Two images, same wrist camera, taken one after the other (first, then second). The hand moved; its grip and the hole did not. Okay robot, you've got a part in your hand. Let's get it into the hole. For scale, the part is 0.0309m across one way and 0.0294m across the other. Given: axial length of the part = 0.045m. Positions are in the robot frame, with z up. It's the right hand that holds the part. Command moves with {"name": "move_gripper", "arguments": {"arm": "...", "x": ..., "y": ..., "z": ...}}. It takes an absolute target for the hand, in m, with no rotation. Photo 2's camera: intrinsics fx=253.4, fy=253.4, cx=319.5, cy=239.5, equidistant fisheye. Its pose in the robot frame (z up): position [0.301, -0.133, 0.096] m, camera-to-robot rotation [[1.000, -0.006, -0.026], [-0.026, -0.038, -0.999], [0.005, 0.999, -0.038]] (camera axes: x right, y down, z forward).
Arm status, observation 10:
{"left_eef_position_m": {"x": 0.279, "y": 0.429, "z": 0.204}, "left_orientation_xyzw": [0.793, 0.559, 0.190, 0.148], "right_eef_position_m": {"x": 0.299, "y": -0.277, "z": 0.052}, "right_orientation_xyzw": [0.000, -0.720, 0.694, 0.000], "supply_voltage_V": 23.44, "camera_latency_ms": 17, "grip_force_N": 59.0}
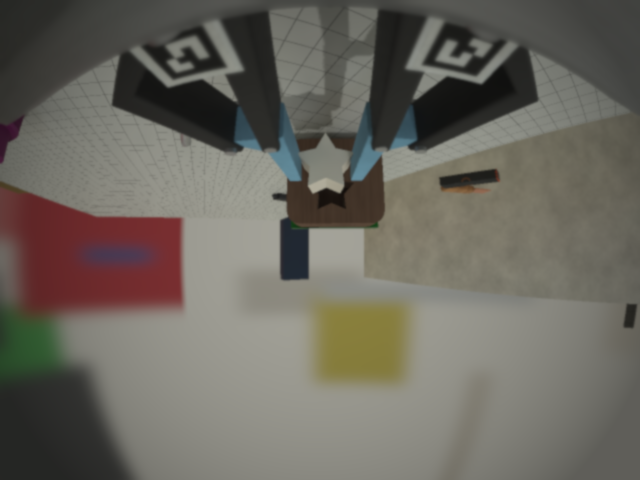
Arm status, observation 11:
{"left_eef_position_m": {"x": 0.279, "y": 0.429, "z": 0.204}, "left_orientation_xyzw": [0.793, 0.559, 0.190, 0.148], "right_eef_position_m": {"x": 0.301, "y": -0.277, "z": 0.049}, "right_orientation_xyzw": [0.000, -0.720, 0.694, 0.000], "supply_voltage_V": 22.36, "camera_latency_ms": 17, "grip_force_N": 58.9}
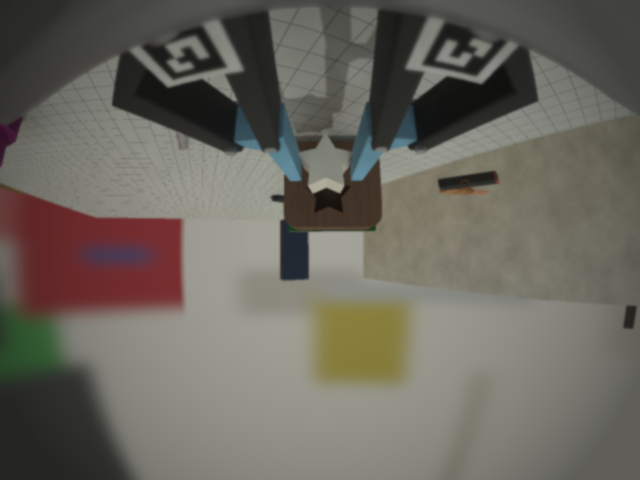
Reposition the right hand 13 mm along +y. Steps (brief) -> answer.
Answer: Now at {"x": 0.301, "y": -0.277, "z": 0.049}
Move by {"x": 0.000, "y": 0.013, "z": 0.000}
x: 0.301 + 0.000 = 0.301
y: -0.277 + 0.013 = -0.264
z: 0.049 + 0.000 = 0.049
Answer: {"name": "move_gripper", "arguments": {"arm": "right", "x": 0.301, "y": -0.264, "z": 0.049}}
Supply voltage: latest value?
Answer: 22.36 V
